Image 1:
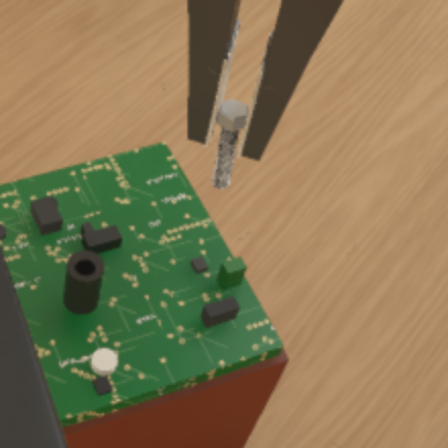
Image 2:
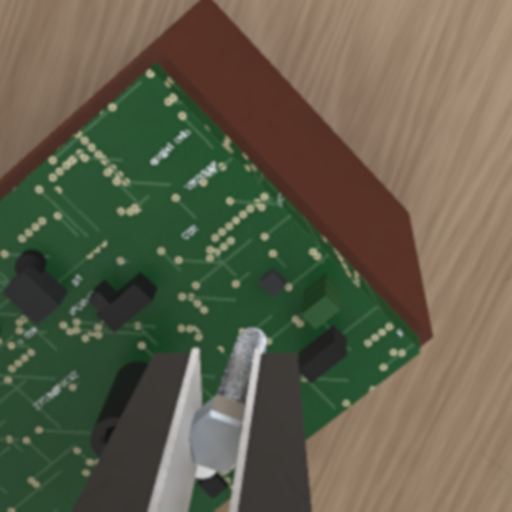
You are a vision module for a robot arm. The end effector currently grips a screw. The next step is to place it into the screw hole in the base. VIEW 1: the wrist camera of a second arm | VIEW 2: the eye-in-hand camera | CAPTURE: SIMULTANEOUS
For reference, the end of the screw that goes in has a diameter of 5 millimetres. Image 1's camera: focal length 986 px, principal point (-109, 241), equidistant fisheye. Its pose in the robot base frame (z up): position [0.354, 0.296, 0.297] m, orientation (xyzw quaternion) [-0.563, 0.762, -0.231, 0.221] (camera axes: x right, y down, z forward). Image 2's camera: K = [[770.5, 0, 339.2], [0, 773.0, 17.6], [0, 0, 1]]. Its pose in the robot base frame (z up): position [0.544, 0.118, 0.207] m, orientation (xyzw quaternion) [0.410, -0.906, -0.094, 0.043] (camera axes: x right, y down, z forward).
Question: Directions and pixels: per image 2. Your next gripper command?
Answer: Tilt the screw's rear end 5° right and 5° farther from the camera, pivoting on its tip. Move the screw 17.7 mm left and 37.2 mm farther from the camera. Then slide it straight in.
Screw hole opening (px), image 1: (85, 265)
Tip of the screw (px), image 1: (220, 183)
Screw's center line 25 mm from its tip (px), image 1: (233, 111)
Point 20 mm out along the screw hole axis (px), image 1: (91, 219)
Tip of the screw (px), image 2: (252, 341)
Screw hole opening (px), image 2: (117, 441)
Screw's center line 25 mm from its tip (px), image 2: (219, 439)
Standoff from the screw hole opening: 13.6 mm
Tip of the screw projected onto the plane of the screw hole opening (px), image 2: (260, 294)
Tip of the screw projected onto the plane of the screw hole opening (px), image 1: (211, 214)
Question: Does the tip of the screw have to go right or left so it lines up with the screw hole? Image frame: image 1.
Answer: Left
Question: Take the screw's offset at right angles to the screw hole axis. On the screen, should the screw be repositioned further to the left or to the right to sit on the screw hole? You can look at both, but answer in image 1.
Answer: It should be repositioned further to the left.
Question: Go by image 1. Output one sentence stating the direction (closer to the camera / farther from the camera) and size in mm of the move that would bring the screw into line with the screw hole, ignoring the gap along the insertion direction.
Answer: Move it 27.0 mm closer to the camera.
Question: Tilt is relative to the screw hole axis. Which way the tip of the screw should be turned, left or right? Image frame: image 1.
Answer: It should be turned to the left.
